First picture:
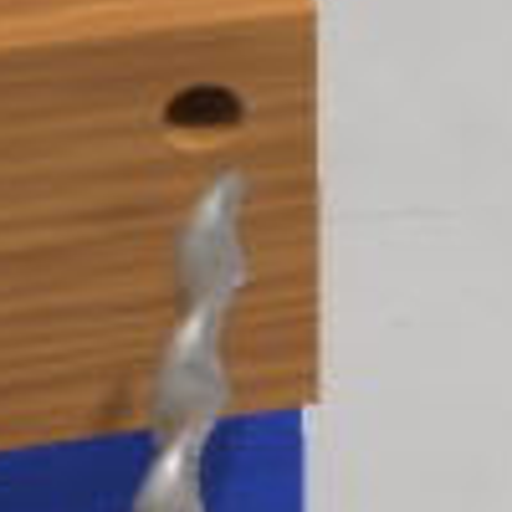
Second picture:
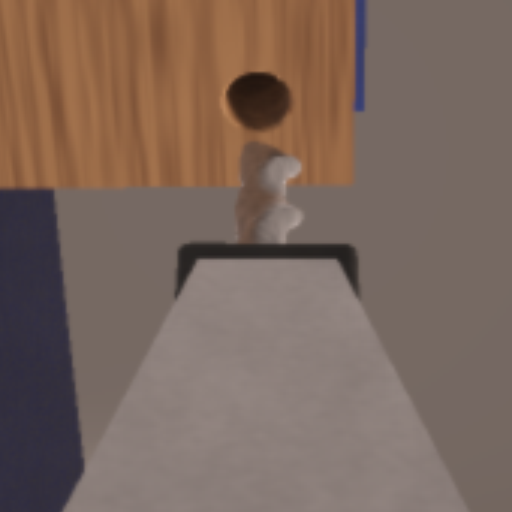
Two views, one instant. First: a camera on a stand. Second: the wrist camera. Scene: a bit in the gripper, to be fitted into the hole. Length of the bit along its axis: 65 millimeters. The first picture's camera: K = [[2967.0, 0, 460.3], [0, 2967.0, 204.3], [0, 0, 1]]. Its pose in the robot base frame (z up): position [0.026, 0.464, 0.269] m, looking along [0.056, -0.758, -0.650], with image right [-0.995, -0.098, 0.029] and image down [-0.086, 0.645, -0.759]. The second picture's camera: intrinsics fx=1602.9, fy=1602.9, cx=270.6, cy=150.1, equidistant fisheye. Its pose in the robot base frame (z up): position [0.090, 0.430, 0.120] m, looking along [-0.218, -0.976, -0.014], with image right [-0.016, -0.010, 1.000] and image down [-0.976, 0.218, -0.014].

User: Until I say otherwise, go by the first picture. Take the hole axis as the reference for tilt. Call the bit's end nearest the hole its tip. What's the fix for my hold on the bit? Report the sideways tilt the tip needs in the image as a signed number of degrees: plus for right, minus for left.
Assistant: -15°
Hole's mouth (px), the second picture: [257, 102]
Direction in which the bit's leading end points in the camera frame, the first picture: [0.04, -0.65, 0.76]
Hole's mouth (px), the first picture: [203, 116]
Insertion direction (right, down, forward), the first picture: [-0.23, -0.64, 0.73]
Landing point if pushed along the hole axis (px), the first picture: [197, 104]
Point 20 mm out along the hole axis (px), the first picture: [247, 278]
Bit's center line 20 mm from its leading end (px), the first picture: [194, 368]
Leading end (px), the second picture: [270, 160]
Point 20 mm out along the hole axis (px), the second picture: [254, 219]
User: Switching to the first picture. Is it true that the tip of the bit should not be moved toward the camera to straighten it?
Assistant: No
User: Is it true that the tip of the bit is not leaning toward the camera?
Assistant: Yes
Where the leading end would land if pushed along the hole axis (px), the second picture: [271, 98]
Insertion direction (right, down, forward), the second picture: [0.00, -0.53, 0.85]
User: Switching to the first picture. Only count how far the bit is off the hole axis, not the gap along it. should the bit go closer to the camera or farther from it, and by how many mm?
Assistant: farther from the camera, 1 mm
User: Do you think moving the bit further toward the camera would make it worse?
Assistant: Yes
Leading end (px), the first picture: [221, 192]
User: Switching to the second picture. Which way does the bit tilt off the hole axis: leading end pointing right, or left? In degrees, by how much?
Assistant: 1 degree right
